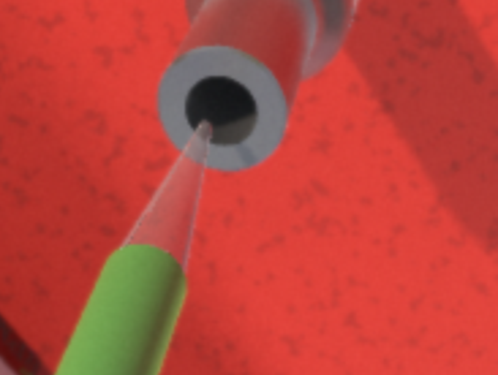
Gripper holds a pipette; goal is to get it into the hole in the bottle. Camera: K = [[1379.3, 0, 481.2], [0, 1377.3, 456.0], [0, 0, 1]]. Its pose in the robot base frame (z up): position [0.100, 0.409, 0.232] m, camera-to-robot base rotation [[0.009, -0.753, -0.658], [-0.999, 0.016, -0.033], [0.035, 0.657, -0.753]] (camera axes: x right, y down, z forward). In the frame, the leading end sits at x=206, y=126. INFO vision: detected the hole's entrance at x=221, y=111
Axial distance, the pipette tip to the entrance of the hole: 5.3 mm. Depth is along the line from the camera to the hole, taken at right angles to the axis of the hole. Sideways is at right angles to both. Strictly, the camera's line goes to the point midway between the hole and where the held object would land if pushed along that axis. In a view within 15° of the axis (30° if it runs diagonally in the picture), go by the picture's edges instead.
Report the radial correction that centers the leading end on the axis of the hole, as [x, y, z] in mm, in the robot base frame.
[-0.3, -0.7, 0.1]
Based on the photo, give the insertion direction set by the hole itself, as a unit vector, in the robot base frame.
[-0.12, -0.04, -0.99]
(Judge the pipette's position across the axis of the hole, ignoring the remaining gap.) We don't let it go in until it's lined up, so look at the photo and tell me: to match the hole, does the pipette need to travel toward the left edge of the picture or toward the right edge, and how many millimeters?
Toward the right edge, 0.8 mm
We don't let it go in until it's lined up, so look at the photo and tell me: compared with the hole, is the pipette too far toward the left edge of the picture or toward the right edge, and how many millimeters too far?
Toward the left edge, 0.8 mm
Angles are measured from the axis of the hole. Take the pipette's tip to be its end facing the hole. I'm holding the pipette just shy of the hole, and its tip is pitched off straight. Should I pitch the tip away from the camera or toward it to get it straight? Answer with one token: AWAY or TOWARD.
AWAY
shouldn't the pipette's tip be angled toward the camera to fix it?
no
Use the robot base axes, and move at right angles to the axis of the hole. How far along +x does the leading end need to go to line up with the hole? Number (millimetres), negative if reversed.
-0.3
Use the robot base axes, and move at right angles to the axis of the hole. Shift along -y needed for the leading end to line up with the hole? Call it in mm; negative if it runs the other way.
0.7
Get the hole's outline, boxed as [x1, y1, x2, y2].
[184, 75, 257, 145]
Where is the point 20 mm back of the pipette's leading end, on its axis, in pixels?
x=172, y=212
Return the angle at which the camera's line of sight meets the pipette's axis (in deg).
25°
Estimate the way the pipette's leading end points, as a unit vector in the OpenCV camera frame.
[0.00, -0.59, 0.80]
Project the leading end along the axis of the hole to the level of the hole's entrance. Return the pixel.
x=214, y=108
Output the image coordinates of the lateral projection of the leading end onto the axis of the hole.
x=213, y=129
